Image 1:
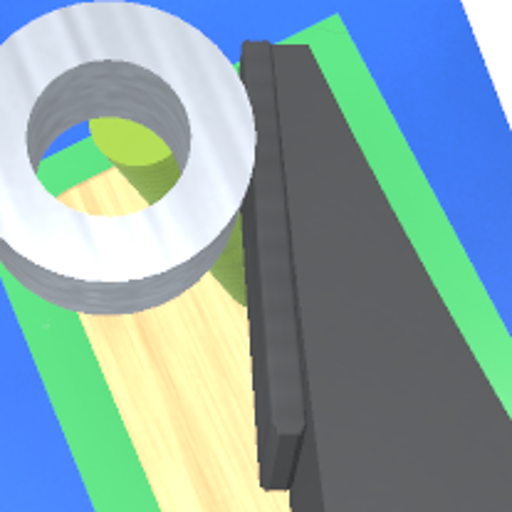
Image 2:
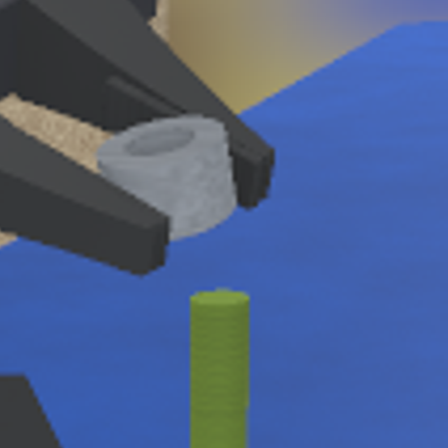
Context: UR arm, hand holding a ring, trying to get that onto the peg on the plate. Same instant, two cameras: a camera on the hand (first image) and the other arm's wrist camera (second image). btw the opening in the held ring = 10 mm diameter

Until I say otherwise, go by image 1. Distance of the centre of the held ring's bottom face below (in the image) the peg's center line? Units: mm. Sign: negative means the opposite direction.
8.6
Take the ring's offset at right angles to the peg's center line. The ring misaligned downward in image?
Yes
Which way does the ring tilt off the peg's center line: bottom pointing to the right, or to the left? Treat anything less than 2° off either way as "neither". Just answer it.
Left
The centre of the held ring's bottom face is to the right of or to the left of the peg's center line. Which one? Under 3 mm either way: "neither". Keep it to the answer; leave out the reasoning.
neither
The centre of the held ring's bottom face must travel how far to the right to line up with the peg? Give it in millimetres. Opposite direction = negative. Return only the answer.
-0.3
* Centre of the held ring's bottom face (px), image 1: x=108, y=187
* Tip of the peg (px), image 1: x=140, y=114
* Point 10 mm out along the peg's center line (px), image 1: x=108, y=71
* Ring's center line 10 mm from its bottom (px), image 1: x=108, y=143
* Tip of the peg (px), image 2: x=219, y=297
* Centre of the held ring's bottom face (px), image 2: x=172, y=215
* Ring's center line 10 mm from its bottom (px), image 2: x=161, y=150
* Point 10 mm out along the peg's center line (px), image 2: x=220, y=227
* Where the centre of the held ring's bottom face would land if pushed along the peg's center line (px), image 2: x=172, y=289
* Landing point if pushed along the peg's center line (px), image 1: x=143, y=223
